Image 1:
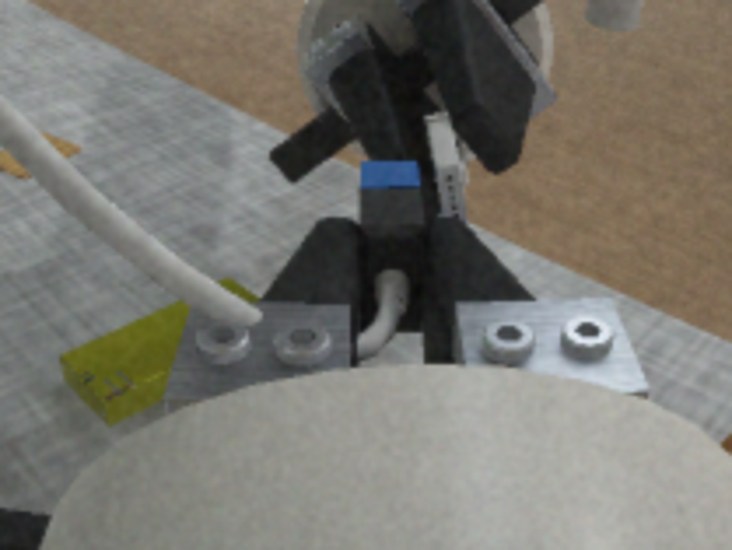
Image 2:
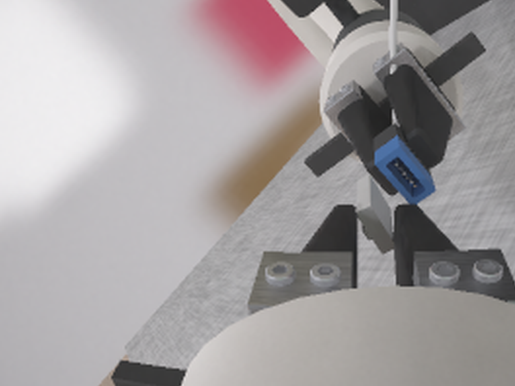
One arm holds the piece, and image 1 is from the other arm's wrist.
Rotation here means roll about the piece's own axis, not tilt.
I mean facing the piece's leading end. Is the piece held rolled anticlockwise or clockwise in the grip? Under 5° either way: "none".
Clockwise
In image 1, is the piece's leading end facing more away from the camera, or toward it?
Toward
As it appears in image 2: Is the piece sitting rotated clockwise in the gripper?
No
